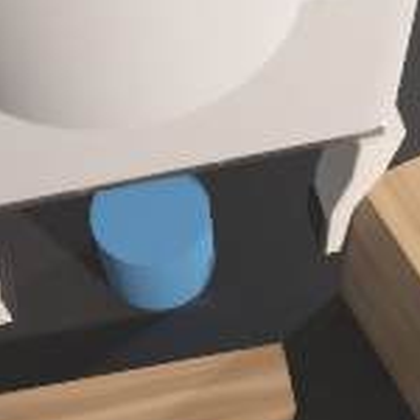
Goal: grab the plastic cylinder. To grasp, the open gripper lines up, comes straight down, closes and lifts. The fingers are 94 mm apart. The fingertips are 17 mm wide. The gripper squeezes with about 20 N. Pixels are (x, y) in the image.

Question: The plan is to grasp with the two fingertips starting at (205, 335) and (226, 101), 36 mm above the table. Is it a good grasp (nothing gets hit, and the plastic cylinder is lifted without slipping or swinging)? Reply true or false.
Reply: false
